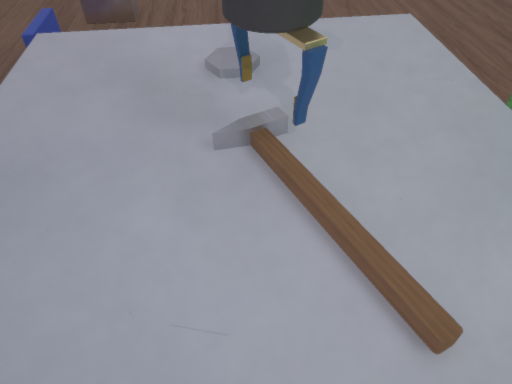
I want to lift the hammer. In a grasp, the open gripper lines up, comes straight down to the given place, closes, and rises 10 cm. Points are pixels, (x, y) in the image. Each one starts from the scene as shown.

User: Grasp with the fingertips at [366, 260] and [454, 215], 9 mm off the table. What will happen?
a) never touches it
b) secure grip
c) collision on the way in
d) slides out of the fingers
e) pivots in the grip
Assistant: c

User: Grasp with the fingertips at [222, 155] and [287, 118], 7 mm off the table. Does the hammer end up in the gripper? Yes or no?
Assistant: Yes

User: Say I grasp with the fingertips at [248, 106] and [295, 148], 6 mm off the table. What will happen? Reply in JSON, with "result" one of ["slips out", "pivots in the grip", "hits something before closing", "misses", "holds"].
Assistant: {"result": "holds"}

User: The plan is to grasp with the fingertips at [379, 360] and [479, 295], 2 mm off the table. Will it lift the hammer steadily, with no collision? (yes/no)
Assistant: no

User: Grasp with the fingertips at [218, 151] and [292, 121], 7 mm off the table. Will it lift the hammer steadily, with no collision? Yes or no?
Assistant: Yes

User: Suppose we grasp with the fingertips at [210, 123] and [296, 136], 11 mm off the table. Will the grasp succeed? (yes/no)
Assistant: yes

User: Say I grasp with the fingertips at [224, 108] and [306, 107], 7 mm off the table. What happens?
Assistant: The fingers miss it, and close on air.

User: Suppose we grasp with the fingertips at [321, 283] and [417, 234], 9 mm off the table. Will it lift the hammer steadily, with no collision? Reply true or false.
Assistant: false

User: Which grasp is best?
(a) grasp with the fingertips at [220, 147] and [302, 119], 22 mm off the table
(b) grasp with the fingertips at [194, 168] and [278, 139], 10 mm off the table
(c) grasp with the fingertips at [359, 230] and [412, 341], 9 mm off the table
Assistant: (b)
